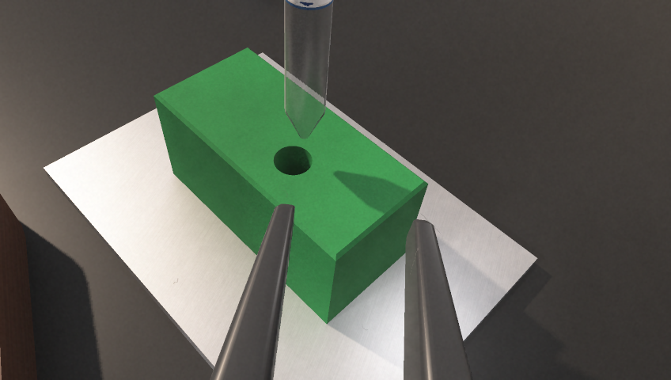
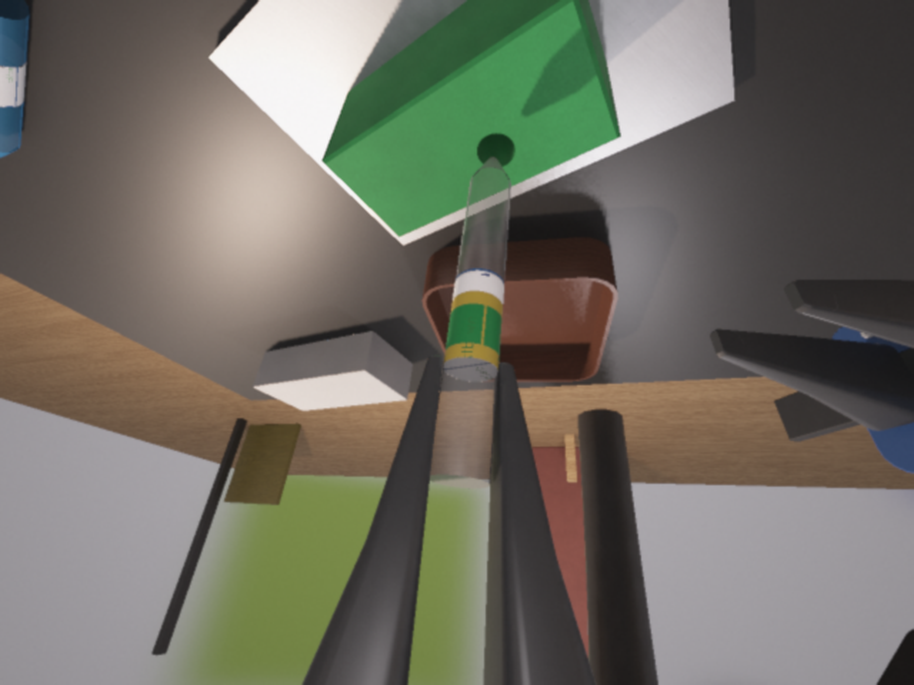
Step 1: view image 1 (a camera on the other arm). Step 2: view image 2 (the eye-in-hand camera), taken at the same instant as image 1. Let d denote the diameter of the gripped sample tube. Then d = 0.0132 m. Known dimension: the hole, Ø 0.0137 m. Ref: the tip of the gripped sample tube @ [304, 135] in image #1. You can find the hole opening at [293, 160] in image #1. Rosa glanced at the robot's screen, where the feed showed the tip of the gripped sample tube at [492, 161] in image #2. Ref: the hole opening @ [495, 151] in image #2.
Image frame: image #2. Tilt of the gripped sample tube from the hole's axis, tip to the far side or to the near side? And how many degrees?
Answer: 0 degrees
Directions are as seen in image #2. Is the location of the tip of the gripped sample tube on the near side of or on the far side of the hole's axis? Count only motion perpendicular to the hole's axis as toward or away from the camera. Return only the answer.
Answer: near side
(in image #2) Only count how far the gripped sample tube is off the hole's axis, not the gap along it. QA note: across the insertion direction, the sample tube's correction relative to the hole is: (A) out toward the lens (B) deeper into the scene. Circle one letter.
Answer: B
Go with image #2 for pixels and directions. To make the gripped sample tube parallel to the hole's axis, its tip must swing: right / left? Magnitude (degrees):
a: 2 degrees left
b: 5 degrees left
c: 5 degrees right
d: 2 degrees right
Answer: a
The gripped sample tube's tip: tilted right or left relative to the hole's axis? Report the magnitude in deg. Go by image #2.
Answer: right, 2 degrees
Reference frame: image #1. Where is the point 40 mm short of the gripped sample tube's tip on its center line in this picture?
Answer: [307, 34]
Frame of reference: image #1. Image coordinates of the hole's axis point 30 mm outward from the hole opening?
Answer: [294, 96]
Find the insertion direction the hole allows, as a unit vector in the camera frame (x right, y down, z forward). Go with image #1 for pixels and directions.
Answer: [-0.07, 0.61, 0.79]
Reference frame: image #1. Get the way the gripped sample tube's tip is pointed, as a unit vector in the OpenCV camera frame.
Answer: [-0.07, 0.64, 0.77]
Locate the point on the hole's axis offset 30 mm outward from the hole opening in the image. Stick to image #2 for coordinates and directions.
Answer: [492, 211]
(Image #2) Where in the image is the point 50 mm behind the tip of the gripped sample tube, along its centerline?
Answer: [480, 279]
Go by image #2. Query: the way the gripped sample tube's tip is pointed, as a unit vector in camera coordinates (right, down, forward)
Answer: [0.11, -0.87, 0.49]
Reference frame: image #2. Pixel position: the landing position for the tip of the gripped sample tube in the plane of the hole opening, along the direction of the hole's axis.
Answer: [494, 141]
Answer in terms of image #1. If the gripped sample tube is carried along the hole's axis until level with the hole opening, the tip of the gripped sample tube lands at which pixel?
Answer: [303, 157]
